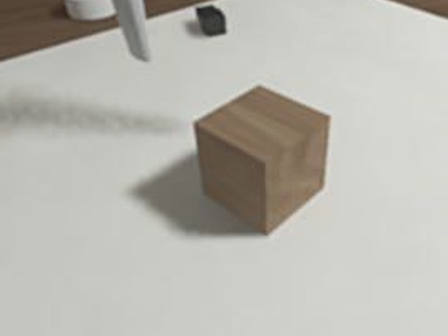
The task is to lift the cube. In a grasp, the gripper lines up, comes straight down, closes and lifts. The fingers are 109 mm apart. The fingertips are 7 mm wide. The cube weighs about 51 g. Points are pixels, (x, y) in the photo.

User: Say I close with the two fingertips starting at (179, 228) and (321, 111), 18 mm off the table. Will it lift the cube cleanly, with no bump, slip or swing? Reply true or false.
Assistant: true
